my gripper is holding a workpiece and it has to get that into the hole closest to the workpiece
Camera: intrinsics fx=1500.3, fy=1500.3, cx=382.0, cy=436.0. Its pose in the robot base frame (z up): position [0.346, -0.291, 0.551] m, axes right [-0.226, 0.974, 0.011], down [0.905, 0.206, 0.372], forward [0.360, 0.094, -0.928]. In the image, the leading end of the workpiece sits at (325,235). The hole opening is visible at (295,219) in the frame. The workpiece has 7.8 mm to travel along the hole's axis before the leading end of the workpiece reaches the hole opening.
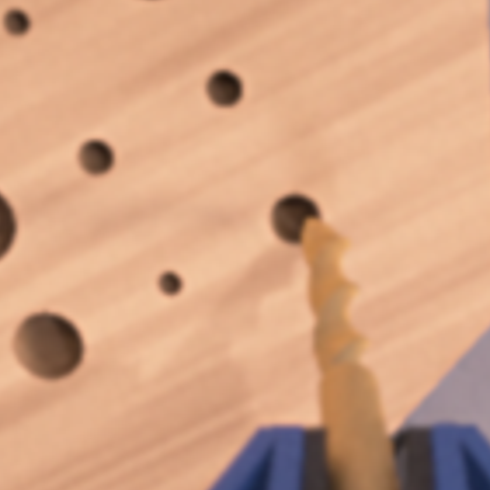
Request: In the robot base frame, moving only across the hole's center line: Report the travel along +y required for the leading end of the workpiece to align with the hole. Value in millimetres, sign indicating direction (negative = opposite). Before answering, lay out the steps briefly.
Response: Move right ≈ -3.8 mm, along [-0.23, 0.97, 0.00]
Move down in the image ≈ 0.0 mm, along [0.97, 0.23, 0.00]
y: -3.8 × 0.97 + 0.0 × 0.23 = -3.7 mm
=> -3.7

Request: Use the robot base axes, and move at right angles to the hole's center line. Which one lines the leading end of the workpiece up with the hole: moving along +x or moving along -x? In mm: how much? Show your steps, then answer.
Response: Move right ≈ -3.8 mm, along [-0.23, 0.97, 0.00]
Move down in the image ≈ 0.0 mm, along [0.97, 0.23, 0.00]
x: -3.8 × -0.23 + 0.0 × 0.97 = 0.9 mm
=> +x, 0.9 mm

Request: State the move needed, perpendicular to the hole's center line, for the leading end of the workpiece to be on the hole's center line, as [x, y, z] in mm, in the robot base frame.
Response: [0.8, -3.7, 0.0]

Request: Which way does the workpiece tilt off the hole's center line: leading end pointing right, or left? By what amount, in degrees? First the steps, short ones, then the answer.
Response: Leading end at (325,235)
50 mm back along its center line: (353,422)
If it were straight, that would be at (311,376)
The difference has a component of 40.7 px right
At about 11.38 px/mm, that's 40.7 / 11.38 = 3.6 mm
Its back end leans asin(3.6 / 50) = 4° that way, so its leading end points left
=> left, 4°

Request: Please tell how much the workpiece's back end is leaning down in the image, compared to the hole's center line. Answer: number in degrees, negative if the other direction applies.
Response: 5

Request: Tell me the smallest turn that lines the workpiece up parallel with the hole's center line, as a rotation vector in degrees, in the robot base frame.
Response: [5, -4, 0]

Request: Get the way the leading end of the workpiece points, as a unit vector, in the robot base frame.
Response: [-0.07, -0.09, -0.99]

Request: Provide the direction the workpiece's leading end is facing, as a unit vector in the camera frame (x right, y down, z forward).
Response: [-0.08, -0.45, 0.89]

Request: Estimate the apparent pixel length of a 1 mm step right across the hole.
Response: 8.1

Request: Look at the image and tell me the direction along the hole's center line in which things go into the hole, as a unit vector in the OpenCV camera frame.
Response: [-0.01, -0.37, 0.93]

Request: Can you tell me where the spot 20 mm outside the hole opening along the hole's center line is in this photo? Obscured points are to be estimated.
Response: (288,262)

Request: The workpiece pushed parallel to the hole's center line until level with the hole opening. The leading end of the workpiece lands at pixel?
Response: (327,219)

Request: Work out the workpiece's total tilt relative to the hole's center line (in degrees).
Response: 7°
